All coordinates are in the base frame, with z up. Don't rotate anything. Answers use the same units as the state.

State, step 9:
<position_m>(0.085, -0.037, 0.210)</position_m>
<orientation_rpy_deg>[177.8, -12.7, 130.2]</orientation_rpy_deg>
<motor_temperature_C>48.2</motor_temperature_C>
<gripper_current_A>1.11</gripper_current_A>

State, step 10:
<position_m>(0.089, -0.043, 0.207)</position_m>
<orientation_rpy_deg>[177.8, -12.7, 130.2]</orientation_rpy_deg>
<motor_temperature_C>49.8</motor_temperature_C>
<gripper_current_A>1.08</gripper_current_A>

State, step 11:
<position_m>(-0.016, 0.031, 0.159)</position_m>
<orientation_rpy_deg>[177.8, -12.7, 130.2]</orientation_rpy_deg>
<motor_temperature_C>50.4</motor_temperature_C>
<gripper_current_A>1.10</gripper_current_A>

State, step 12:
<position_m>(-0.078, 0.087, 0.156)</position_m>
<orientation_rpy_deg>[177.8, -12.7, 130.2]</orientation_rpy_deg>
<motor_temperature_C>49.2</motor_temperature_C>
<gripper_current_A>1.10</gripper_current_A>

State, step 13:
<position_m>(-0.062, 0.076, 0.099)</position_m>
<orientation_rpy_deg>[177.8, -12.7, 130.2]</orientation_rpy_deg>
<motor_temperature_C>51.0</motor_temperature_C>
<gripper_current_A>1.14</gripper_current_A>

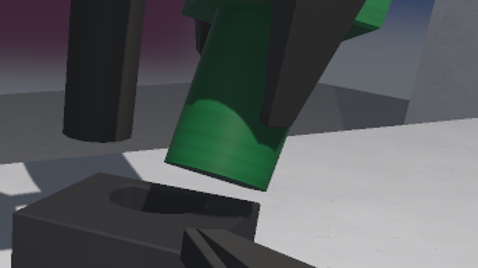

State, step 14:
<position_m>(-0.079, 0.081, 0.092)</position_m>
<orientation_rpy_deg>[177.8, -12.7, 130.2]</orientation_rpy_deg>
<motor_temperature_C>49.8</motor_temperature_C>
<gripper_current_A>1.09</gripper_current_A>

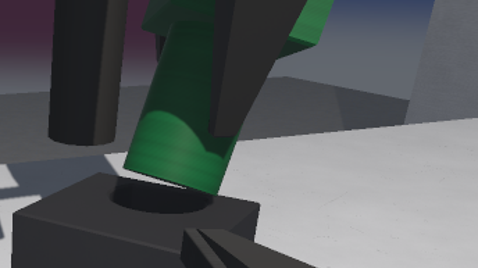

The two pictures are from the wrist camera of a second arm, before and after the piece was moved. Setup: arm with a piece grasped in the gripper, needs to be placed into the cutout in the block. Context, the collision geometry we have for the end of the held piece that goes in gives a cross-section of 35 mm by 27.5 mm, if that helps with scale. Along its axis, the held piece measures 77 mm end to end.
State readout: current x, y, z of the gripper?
(-0.079, 0.081, 0.092)
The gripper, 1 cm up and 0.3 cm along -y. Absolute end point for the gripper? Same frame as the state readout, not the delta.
(-0.079, 0.078, 0.102)
